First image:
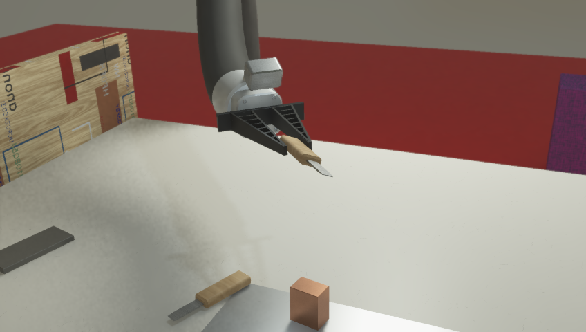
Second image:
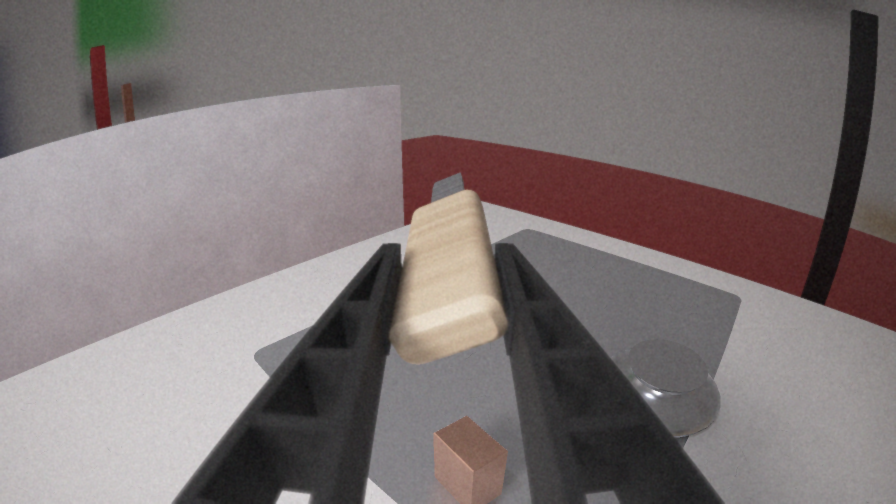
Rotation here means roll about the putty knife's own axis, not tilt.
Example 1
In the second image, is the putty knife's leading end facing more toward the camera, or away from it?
Away

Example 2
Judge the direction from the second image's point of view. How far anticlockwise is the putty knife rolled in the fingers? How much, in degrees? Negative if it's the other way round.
23
